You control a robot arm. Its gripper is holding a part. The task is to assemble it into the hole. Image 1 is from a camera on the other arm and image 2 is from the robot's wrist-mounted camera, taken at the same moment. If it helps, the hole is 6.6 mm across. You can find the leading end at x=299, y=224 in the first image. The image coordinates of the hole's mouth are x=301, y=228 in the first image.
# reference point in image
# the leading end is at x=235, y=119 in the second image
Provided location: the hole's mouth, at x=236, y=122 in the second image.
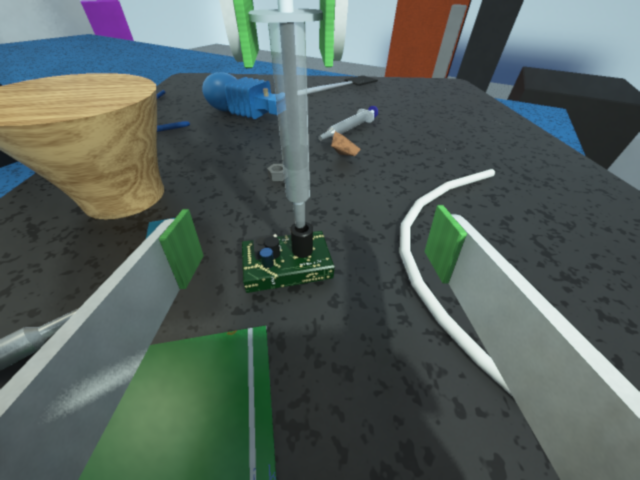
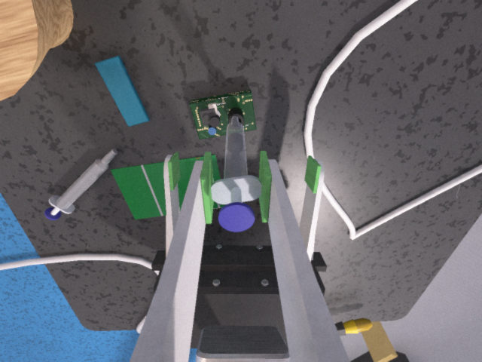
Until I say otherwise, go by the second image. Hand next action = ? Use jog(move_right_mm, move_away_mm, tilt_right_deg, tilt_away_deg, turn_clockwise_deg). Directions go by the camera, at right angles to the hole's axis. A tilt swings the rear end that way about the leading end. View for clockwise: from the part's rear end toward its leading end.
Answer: jog(0.7, 2.2, 1, -2, 0)
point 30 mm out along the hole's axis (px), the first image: x=300, y=169
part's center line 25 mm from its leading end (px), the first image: x=296, y=178
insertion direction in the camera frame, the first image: [-0.03, 0.72, 0.70]
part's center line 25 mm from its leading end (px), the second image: x=235, y=135
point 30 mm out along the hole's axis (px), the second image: x=238, y=141
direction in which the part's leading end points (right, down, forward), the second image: [-0.03, -0.57, 0.82]
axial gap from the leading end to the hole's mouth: 0.2 mm
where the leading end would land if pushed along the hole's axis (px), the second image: x=234, y=118
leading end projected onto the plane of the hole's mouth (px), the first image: x=299, y=225
